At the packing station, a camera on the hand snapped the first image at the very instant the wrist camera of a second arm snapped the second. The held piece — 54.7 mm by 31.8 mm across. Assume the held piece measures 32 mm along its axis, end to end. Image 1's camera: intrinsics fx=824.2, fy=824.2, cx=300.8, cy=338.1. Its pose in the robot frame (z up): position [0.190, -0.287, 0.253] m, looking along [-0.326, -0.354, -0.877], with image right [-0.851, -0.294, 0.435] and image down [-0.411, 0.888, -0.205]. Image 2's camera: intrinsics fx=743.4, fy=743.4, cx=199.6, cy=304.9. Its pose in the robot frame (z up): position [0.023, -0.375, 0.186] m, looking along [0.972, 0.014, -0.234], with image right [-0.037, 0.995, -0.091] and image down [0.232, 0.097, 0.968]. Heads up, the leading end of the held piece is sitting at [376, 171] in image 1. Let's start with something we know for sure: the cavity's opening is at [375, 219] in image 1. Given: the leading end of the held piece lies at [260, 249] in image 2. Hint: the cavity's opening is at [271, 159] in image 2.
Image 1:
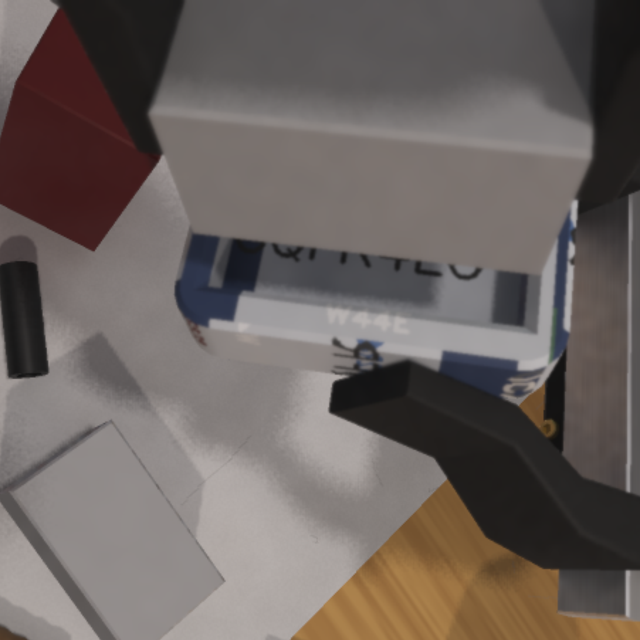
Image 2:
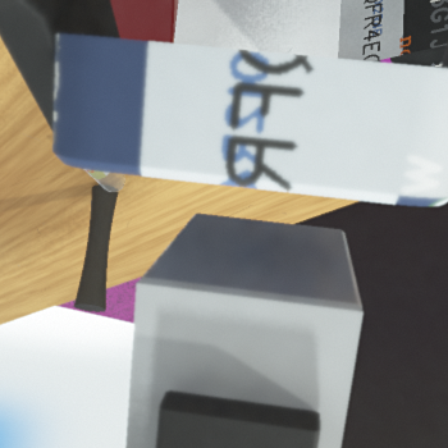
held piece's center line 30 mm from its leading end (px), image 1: [379, 40]
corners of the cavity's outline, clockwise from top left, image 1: [243, 128], [539, 159], [526, 322], [206, 281]
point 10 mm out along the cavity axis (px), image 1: [376, 189]
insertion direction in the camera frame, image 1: [0.07, 0.38, 0.92]
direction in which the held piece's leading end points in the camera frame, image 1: [0.07, 0.38, 0.92]
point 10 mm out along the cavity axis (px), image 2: [264, 218]
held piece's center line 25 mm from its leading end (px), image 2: [245, 381]
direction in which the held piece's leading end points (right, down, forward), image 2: [0.09, -0.95, -0.30]
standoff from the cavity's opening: 15.4 mm
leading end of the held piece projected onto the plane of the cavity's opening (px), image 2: [271, 159]
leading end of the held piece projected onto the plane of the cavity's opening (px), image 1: [375, 219]
